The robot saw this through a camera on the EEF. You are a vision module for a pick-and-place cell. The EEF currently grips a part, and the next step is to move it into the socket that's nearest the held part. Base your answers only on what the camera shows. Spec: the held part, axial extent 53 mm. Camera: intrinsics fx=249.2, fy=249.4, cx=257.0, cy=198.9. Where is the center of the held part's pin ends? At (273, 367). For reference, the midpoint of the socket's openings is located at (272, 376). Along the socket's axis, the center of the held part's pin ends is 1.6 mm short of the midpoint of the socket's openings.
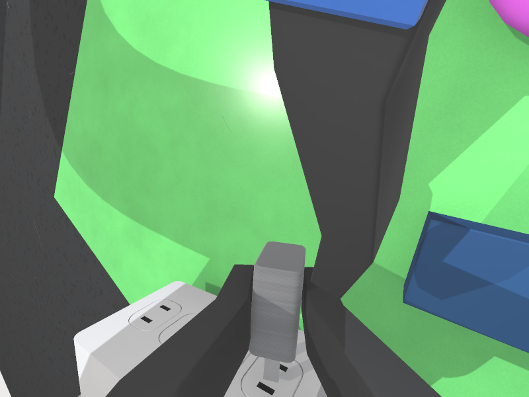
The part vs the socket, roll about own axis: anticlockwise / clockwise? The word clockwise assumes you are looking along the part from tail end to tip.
anticlockwise

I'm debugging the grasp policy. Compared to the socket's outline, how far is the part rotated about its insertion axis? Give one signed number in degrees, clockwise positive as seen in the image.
-19°

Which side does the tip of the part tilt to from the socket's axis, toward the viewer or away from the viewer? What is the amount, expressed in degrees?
2 degrees toward

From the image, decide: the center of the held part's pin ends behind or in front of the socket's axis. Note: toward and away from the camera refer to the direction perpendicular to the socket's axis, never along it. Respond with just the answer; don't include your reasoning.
behind

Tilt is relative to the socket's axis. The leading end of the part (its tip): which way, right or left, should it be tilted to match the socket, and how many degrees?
Right, 2°

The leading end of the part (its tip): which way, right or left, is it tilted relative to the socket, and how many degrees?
Left, 2°

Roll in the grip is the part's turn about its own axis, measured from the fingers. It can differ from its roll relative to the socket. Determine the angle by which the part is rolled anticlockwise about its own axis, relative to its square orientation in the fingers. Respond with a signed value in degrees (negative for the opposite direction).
-7
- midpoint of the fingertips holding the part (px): (278, 287)
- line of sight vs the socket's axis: 44 degrees
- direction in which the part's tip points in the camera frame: [-0.06, 0.98, 0.17]
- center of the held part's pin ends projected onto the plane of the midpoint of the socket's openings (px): (272, 371)
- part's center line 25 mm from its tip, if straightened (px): (275, 317)
